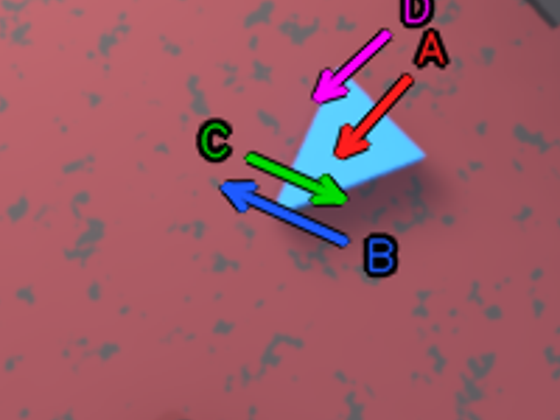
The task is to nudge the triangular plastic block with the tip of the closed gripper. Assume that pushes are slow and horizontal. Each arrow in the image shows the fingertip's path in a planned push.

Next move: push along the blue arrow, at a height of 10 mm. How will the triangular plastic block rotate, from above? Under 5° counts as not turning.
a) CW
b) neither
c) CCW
a

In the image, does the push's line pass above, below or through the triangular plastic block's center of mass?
Below it

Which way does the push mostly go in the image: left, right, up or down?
left

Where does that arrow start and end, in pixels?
From (343, 241) to (227, 187)
